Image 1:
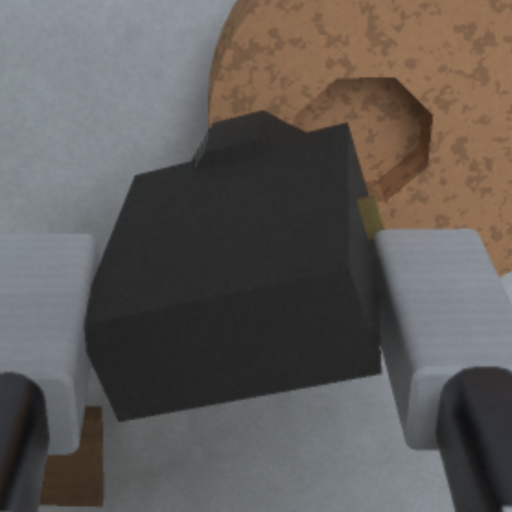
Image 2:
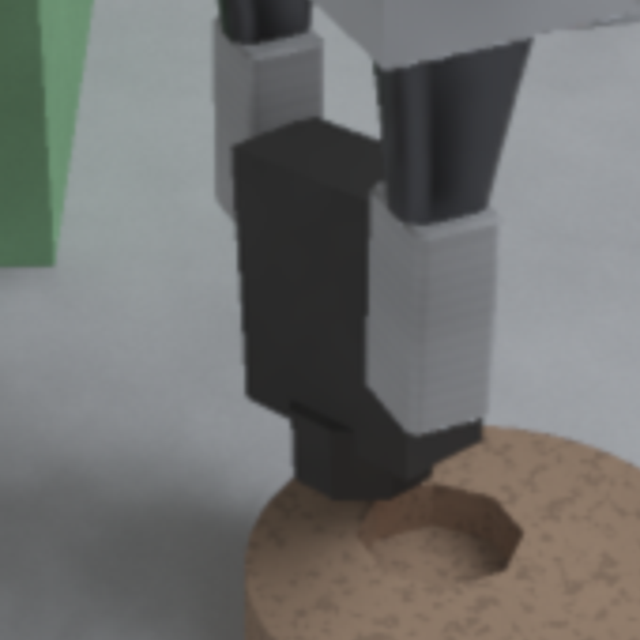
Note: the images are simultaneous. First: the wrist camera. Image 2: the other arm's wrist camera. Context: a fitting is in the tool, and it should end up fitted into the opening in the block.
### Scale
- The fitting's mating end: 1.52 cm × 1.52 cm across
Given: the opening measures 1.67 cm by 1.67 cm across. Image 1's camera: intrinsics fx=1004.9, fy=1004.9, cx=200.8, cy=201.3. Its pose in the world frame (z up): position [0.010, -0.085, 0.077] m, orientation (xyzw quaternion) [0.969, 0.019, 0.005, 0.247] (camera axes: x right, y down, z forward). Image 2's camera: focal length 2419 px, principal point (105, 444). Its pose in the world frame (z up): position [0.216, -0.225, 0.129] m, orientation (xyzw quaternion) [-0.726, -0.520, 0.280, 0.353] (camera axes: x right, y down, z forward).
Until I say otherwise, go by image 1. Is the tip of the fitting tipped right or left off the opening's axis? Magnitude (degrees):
right, 7°
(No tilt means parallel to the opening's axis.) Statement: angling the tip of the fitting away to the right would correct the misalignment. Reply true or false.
false
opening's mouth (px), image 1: (361, 142)
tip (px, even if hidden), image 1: (256, 169)
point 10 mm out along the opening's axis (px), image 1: (374, 179)
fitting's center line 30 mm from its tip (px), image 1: (233, 308)
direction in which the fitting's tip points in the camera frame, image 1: [0.12, -0.48, 0.87]
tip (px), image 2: (363, 466)
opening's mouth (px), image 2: (440, 533)
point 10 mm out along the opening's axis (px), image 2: (444, 459)
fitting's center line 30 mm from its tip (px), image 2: (355, 219)
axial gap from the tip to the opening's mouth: 1.1 mm
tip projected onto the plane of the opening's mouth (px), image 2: (363, 474)
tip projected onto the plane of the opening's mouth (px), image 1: (256, 165)
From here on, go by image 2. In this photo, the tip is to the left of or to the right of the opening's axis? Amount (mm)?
left, 8.5 mm
